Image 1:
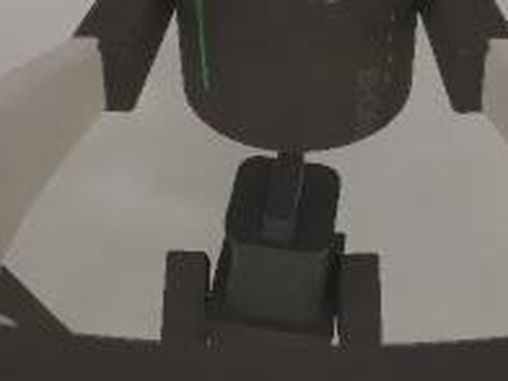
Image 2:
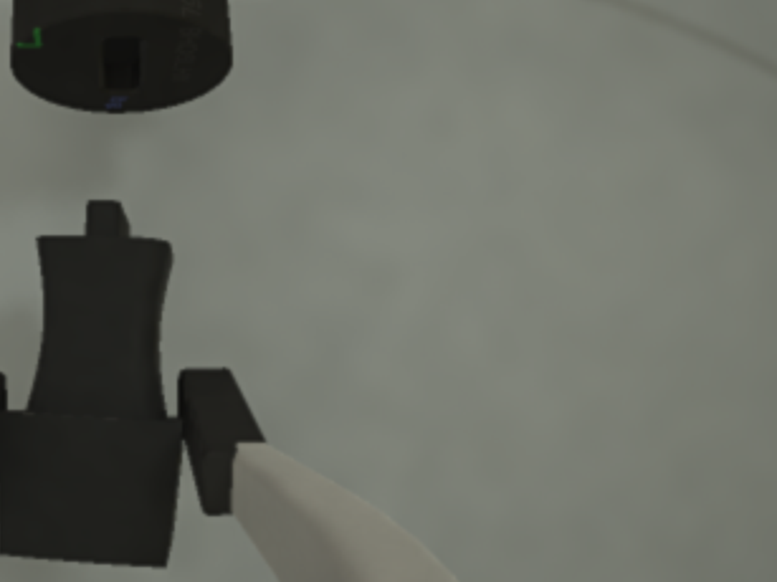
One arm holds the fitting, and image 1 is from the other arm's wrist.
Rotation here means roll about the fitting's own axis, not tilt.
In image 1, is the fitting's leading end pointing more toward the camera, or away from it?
Toward

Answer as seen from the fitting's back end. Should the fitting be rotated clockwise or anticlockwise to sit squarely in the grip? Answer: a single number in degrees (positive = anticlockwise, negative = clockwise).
-7
